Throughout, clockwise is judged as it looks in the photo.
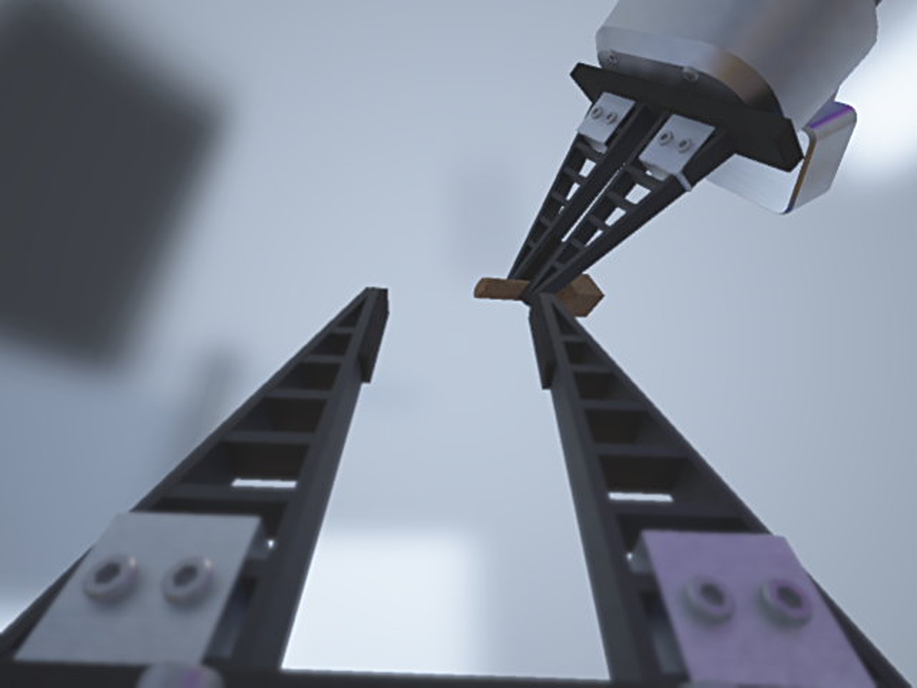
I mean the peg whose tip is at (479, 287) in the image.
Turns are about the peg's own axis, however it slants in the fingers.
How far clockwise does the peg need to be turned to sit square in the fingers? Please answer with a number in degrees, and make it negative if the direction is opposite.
-14
